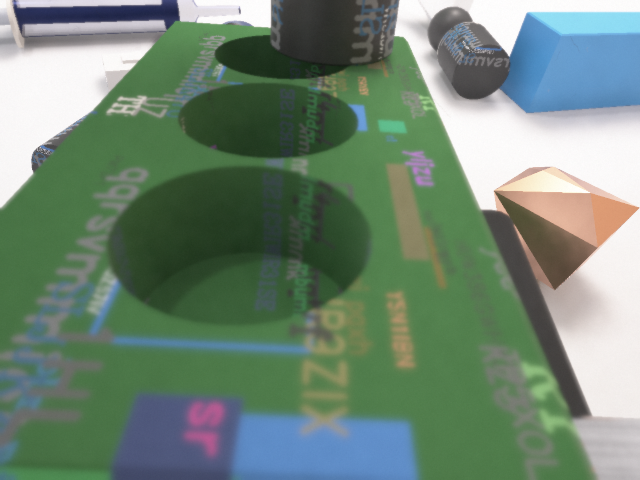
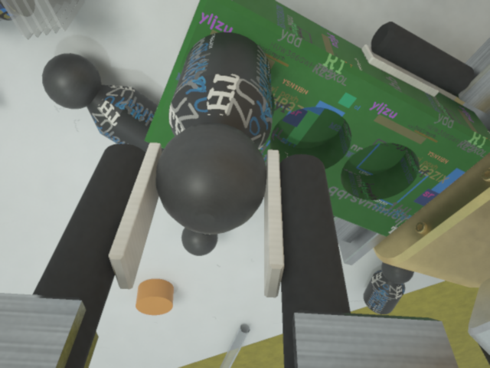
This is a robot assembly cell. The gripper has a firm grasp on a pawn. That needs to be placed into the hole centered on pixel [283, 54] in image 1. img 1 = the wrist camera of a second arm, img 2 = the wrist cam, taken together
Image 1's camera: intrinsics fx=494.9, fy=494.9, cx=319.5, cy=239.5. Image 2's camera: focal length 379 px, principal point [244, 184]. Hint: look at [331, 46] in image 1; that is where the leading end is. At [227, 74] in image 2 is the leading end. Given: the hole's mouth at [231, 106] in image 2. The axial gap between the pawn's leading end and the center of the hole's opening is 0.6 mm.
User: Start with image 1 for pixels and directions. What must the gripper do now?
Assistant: Shift the pawn 9.8 mm left and 5.6 mm toward the camera. Then guide it straight in.
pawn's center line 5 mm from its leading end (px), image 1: [333, 21]
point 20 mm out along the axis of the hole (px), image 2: [227, 144]
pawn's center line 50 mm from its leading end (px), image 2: [210, 190]
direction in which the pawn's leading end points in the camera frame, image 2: [0.04, -0.68, 0.73]
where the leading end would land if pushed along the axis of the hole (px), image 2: [227, 73]
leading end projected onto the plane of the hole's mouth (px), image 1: [331, 49]

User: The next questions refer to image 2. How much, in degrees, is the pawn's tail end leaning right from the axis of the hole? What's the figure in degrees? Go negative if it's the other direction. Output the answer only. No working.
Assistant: 0
